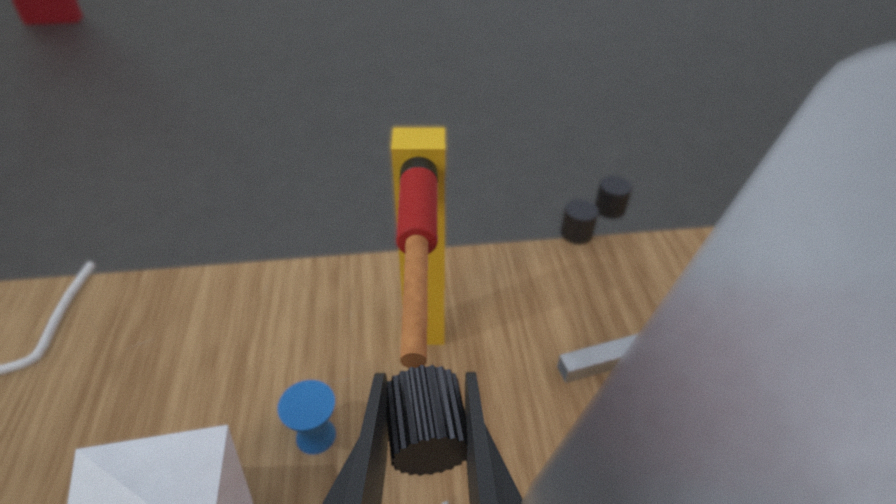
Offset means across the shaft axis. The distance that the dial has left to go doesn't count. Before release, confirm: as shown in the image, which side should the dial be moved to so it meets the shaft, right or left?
Left
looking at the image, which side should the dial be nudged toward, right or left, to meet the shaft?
left
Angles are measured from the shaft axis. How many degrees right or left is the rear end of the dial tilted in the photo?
8.4° right.
